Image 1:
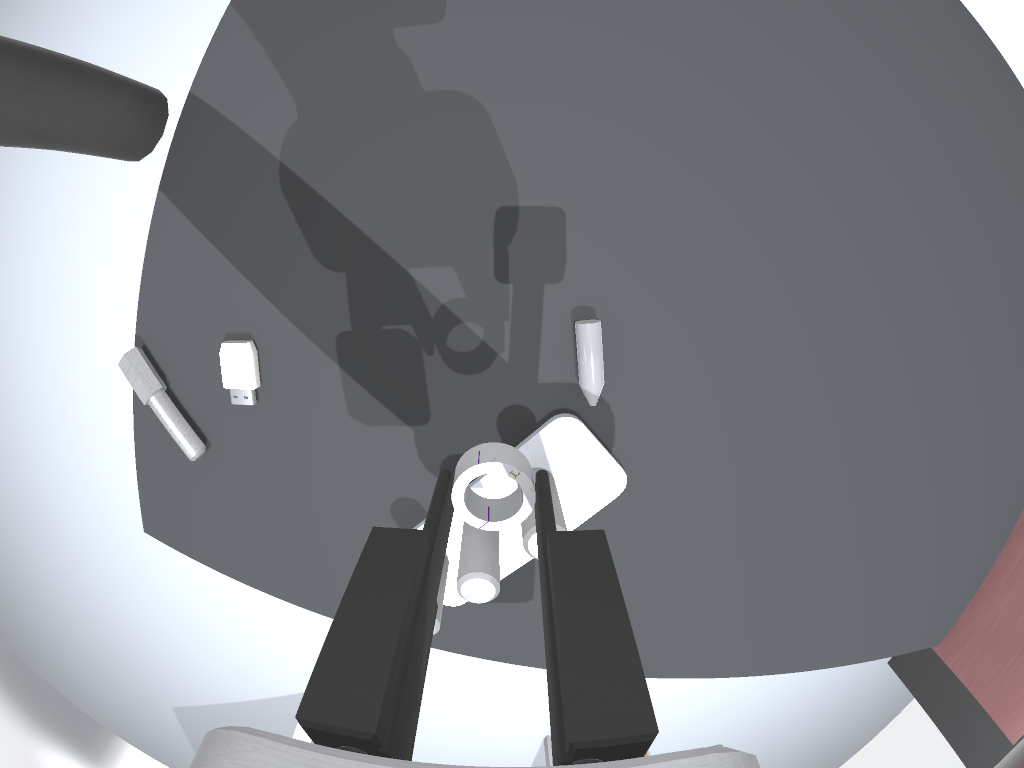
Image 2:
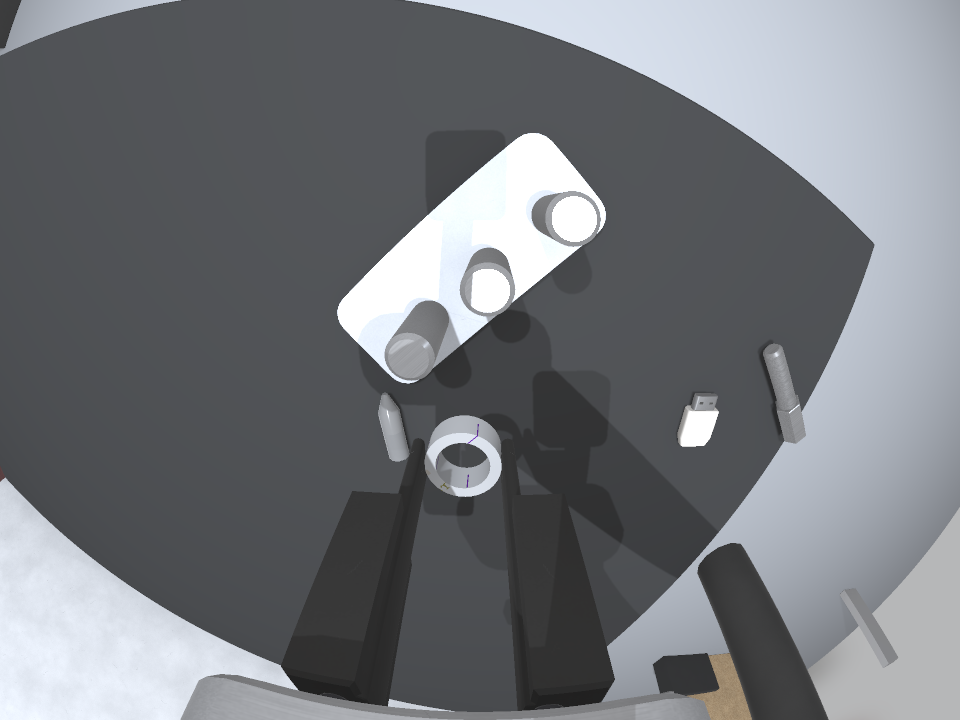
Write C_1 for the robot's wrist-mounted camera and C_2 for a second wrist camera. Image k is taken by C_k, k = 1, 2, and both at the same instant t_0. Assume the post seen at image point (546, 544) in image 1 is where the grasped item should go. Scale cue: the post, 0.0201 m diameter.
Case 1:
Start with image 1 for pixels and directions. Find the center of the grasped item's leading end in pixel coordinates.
(493,476)
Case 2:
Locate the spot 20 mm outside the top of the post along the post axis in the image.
(551,575)
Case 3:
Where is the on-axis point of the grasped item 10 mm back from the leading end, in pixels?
(493,491)
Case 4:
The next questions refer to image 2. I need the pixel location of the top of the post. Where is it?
(408,359)
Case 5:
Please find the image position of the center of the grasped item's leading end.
(465,446)
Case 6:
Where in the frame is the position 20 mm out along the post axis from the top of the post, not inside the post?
(396,381)
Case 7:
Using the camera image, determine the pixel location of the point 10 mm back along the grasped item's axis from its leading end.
(463,460)
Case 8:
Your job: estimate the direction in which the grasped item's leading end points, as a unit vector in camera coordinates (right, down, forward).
[0.03, -0.31, 0.95]
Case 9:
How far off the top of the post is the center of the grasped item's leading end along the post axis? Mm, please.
5 mm
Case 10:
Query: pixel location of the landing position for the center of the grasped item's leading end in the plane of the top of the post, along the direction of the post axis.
(466,440)
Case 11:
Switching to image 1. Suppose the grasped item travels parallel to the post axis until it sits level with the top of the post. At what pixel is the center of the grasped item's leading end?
(493,470)
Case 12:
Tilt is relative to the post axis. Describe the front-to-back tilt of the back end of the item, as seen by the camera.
Leaning away from the camera
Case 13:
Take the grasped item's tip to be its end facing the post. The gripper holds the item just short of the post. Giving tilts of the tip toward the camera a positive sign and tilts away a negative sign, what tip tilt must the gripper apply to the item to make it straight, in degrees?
-4°
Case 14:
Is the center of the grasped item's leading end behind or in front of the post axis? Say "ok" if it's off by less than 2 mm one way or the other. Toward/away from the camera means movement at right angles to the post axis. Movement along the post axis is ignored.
In front
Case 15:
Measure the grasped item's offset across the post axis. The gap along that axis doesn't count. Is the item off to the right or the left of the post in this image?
The left
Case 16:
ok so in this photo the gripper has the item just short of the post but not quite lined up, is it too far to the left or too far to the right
too far to the left
